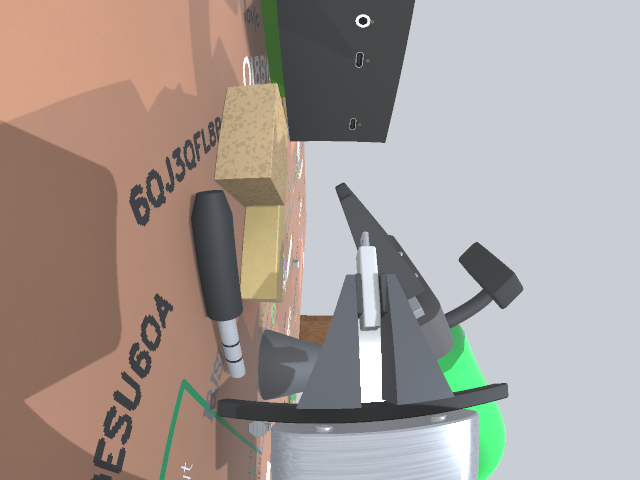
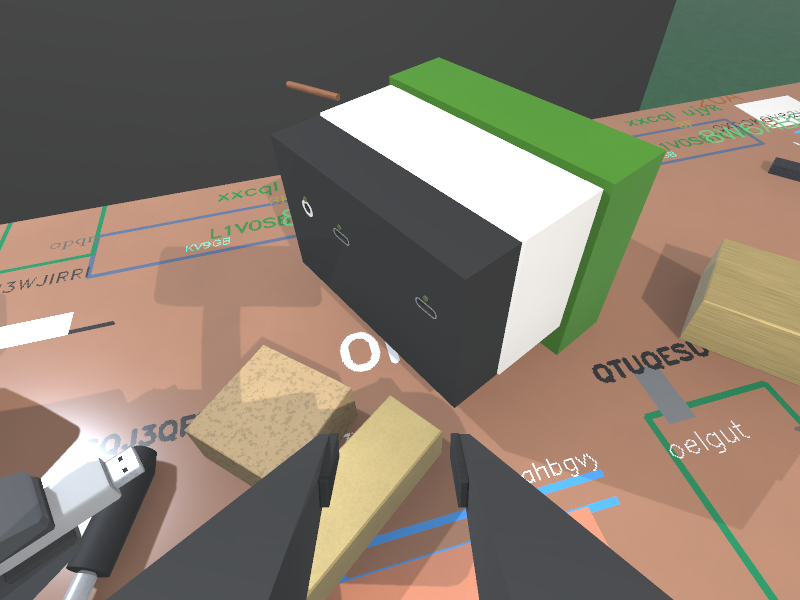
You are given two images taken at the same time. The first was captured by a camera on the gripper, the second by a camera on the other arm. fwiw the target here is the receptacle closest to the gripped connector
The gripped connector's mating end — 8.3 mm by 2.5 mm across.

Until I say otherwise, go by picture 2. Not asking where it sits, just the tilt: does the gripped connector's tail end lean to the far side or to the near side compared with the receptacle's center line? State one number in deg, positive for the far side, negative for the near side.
0
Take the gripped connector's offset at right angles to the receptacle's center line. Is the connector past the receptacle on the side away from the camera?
Yes
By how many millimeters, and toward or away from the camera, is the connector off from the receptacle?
8.5 mm away from the camera.
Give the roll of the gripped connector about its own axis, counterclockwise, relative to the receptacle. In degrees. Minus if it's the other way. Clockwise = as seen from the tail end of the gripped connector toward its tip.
0
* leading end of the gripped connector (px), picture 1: (364, 236)
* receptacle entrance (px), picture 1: (352, 124)
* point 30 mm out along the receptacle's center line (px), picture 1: (356, 157)
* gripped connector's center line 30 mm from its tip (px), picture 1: (369, 308)
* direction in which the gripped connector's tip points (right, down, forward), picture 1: [0.00, -0.89, 0.46]
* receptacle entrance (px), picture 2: (425, 308)
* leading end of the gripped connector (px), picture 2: (138, 458)
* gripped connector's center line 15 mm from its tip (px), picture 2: (75, 497)
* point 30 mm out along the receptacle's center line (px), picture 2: (345, 361)
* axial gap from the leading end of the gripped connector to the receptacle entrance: 85.4 mm
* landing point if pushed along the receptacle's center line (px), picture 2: (402, 292)
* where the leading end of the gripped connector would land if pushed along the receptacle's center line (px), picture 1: (350, 109)
